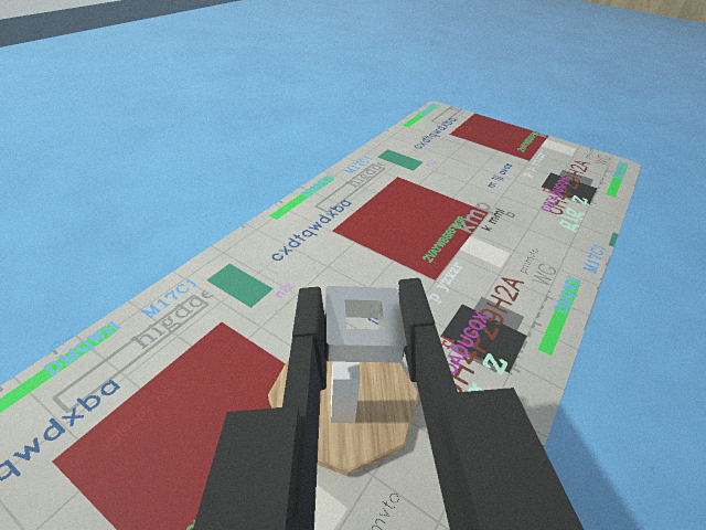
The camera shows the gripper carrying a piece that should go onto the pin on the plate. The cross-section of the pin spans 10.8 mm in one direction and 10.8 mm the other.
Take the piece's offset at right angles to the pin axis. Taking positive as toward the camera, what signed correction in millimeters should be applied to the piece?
-2.8 mm
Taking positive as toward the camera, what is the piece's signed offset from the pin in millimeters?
+2.8 mm
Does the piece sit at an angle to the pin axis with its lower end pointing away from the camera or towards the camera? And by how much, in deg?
1° towards
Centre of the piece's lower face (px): (361, 331)
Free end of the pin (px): (346, 367)
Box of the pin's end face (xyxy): [332, 356, 360, 379]
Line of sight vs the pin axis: 34°
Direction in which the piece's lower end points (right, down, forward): [-0.10, 0.74, 0.67]
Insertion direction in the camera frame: [-0.06, 0.73, 0.68]
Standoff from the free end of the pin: 0.0269 m
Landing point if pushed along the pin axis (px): (356, 374)
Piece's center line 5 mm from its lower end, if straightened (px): (362, 322)
